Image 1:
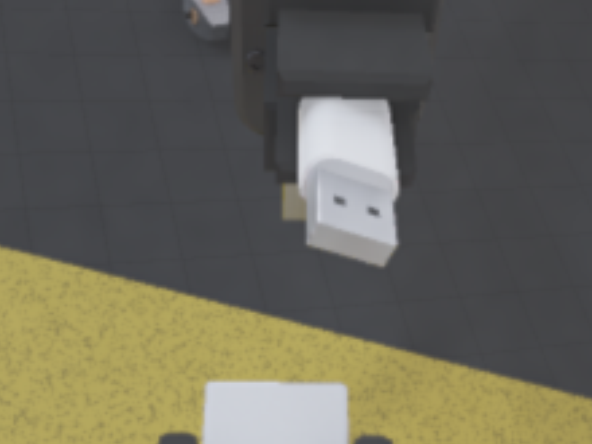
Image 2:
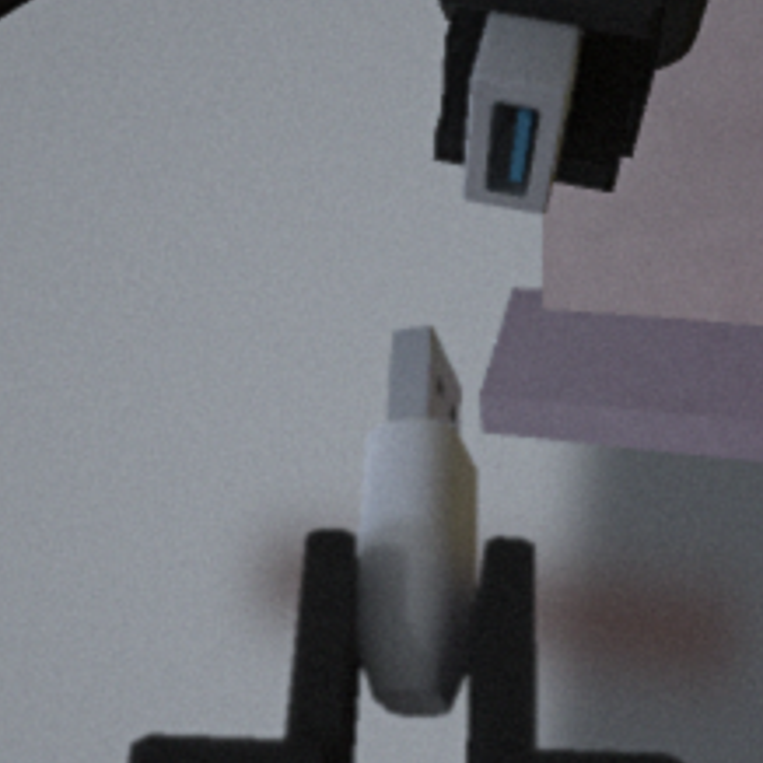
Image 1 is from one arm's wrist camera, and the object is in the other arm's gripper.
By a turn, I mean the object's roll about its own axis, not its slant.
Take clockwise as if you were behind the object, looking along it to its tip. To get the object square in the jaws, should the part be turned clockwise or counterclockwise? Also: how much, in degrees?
18 degrees clockwise
